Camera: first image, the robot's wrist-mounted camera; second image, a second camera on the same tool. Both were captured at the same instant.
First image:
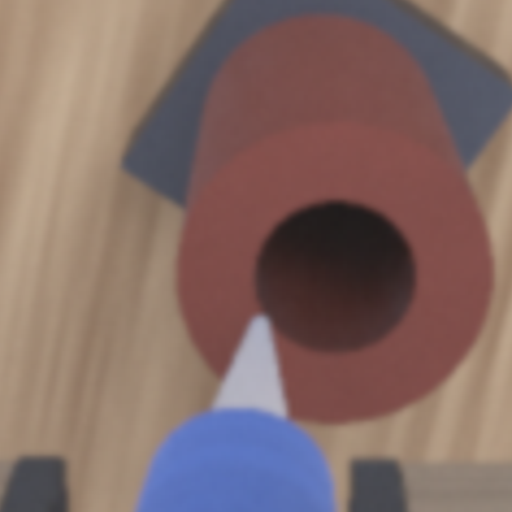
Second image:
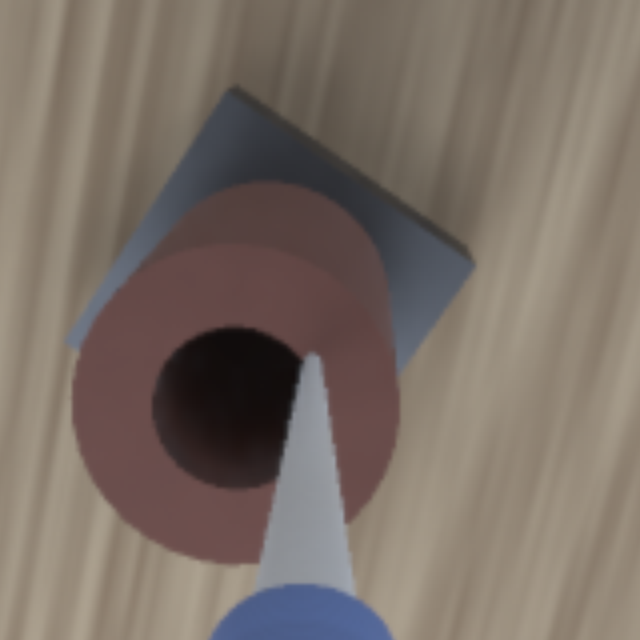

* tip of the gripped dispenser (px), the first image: (260, 323)
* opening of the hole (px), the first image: (335, 278)
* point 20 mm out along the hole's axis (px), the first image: (345, 375)
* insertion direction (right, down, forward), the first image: [0.00, -0.29, 0.96]
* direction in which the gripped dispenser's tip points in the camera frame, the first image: [0.01, -0.14, 0.99]
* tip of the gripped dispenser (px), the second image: (312, 361)
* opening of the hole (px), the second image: (235, 409)
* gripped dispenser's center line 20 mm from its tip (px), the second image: (308, 470)
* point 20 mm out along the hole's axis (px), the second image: (213, 480)
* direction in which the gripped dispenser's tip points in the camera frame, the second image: [-0.01, -0.43, 0.90]
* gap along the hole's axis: 0.2 mm
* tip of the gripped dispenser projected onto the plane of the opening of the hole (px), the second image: (312, 361)
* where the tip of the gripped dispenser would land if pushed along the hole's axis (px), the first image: (260, 322)
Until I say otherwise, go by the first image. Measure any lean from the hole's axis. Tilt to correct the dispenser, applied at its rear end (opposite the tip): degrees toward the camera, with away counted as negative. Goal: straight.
-9°
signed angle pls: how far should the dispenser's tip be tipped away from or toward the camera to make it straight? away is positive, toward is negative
-9°
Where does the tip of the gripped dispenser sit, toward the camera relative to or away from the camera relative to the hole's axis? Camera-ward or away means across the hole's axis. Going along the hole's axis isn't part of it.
away
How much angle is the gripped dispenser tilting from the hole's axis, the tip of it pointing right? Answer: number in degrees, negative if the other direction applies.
0
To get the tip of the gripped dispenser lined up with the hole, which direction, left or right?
right
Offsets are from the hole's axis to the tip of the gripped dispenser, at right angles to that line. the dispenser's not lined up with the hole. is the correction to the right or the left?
to the right
